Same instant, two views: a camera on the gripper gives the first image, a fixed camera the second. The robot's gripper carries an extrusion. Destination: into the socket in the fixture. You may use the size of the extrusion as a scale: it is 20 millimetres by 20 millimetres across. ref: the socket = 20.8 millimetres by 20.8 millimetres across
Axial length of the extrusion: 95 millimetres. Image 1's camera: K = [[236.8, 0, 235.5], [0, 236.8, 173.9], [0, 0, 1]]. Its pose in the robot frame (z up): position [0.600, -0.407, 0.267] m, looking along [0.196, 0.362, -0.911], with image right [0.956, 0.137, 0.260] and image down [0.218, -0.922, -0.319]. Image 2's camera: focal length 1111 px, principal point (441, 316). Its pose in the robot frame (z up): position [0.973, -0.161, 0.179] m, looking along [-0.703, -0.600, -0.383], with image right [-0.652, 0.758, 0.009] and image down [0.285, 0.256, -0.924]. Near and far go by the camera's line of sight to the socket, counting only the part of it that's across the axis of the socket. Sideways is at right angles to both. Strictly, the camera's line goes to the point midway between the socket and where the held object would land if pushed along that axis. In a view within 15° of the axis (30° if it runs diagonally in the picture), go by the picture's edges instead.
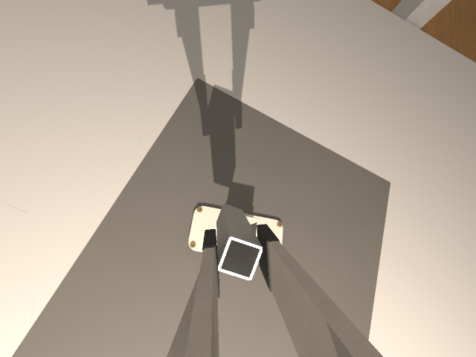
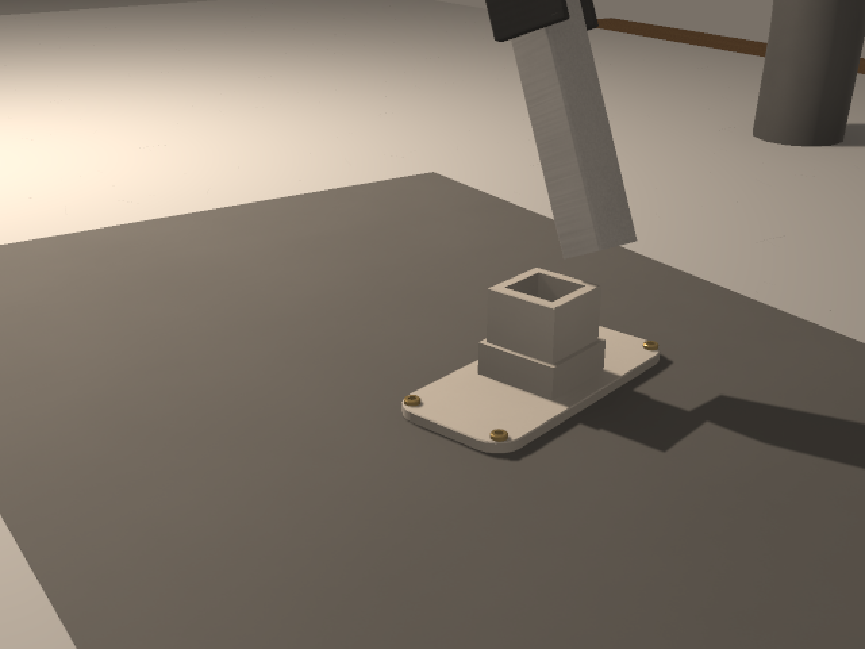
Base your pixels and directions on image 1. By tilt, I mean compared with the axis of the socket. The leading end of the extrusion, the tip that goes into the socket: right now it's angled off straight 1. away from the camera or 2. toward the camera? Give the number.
1

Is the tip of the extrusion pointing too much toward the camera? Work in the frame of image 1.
No

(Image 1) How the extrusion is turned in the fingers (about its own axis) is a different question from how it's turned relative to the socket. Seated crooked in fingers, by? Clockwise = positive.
+24°

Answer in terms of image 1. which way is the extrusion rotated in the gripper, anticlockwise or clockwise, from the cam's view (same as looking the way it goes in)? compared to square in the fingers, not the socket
clockwise

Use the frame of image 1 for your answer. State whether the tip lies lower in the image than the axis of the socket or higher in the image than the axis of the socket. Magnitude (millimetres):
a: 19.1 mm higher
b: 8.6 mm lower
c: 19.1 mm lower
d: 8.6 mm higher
a

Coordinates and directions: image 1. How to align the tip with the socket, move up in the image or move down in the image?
down

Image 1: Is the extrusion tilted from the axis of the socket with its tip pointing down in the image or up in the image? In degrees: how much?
up, 16°

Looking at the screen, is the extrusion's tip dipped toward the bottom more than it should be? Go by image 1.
No

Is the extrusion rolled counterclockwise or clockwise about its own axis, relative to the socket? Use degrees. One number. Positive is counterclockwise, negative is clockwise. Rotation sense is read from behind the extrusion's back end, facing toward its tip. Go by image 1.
-8

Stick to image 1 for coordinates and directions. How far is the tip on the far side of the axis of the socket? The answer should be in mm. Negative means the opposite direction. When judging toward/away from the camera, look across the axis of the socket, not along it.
-12.3
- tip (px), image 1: (229, 216)
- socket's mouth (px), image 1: (246, 230)
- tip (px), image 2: (600, 250)
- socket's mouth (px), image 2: (545, 286)
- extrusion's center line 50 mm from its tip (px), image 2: (567, 114)
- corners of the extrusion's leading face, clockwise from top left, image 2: (561, 259), (598, 250), (639, 240), (601, 250)
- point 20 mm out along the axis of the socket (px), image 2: (547, 233)
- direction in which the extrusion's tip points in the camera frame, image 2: [0.24, 0.97, 0.04]
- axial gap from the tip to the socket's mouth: 10.4 mm
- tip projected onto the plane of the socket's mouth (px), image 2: (598, 277)
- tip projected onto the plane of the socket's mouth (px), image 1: (227, 218)

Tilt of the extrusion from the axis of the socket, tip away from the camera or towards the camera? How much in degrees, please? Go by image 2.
towards, 18°

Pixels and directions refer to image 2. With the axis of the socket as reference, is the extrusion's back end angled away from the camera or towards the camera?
away
